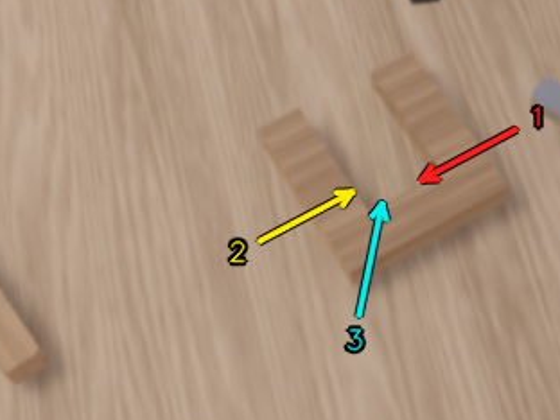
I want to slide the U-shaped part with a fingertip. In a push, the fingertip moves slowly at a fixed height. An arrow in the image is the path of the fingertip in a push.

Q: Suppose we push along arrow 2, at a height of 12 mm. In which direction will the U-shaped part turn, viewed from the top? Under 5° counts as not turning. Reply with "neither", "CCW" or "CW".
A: neither
